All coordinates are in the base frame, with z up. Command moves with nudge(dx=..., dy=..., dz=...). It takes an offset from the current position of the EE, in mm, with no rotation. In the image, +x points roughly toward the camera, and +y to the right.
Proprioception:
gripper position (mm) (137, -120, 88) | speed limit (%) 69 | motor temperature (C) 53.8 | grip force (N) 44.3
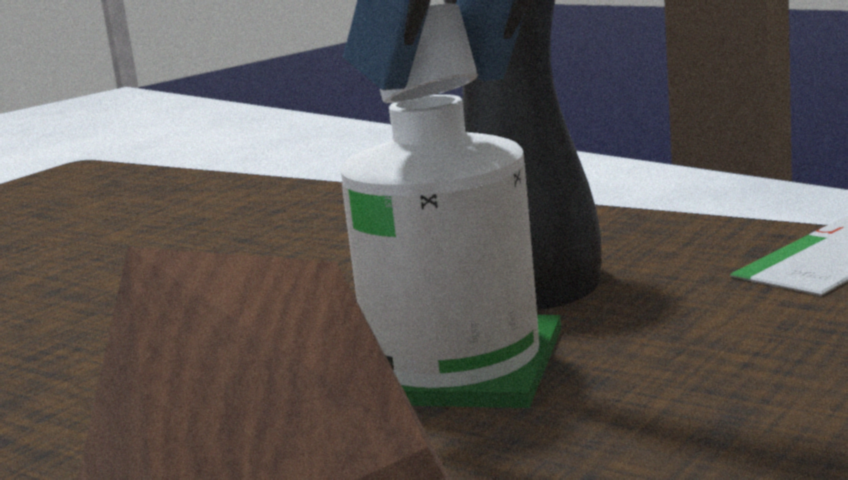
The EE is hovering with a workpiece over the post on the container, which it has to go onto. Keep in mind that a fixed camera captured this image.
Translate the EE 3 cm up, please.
nudge(dx=0, dy=0, dz=30)
